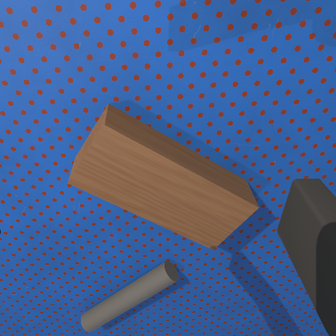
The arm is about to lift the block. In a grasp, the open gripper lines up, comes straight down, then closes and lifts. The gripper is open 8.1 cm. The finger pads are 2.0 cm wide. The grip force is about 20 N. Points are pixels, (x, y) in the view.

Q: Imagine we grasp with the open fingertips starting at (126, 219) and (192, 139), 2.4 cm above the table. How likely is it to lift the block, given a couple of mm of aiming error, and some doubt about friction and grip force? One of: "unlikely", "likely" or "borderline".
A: likely
